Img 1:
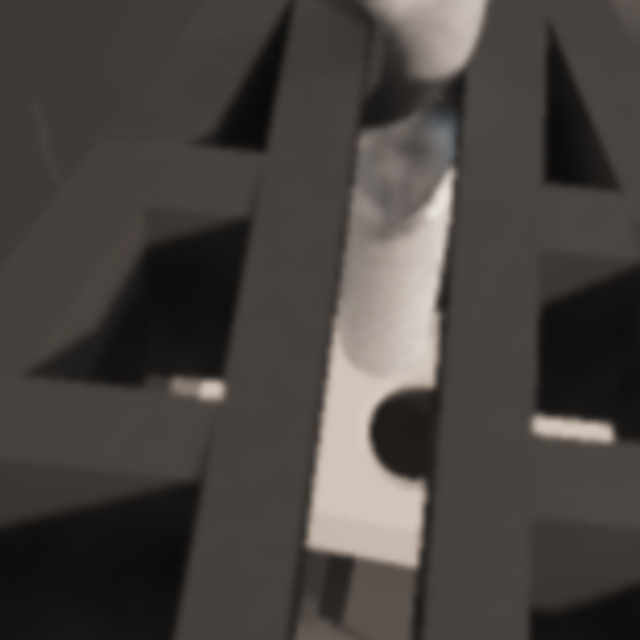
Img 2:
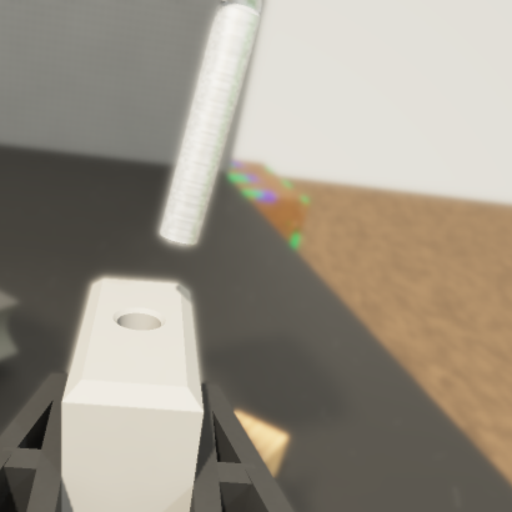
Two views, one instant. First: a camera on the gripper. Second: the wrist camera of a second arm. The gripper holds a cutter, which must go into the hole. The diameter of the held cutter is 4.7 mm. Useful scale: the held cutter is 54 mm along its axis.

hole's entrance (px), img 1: [415, 431]
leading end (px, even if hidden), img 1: [382, 335]
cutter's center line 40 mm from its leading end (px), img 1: [415, 15]
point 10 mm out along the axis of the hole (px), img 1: [433, 420]
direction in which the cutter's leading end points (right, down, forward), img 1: [-0.06, 0.47, 0.88]
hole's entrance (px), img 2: [139, 318]
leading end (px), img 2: [177, 241]
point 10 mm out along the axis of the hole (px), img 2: [145, 237]
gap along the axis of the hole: 8.7 mm
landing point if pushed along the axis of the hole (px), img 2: [170, 309]
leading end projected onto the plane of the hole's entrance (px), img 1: [369, 351]
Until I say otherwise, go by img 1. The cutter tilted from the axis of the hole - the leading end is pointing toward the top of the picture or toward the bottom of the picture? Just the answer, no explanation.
down
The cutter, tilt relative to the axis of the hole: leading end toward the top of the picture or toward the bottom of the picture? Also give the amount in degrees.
down, 10°
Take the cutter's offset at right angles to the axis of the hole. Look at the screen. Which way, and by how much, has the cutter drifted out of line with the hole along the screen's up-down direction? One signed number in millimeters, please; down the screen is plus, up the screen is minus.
-4.4 mm
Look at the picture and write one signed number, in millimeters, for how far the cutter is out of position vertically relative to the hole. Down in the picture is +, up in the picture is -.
-4.4 mm
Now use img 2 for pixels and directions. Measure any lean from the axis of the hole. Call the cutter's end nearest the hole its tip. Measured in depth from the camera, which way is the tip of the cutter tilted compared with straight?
Toward the camera
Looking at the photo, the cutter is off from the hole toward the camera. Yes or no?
No
